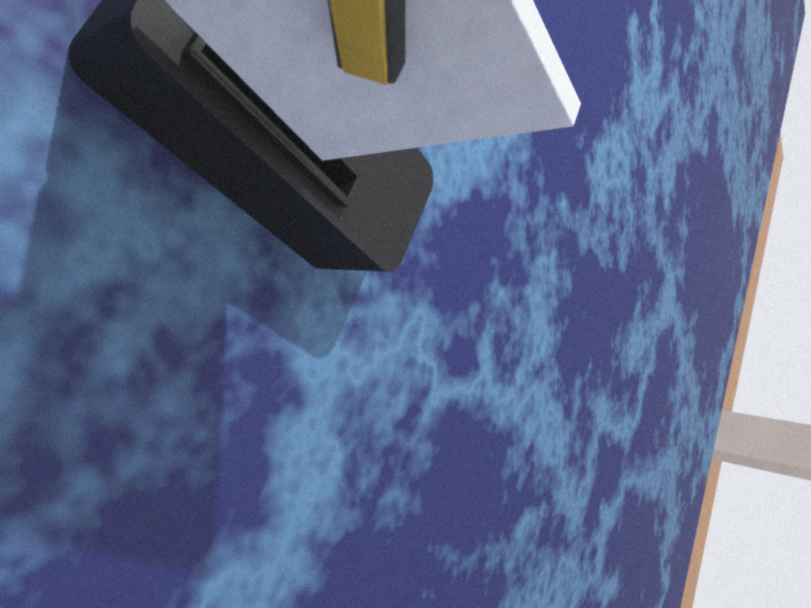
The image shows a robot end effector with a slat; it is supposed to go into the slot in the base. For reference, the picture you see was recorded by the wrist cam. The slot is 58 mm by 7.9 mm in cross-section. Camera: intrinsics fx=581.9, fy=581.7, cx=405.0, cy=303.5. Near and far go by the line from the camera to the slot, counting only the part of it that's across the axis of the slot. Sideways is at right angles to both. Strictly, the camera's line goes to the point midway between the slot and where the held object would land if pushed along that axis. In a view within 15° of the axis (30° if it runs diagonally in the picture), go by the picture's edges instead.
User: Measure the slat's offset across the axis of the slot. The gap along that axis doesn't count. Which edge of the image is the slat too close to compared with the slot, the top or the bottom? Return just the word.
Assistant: top
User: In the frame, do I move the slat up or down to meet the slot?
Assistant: down
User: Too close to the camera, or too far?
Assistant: Too close.
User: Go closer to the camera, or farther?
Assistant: Farther.
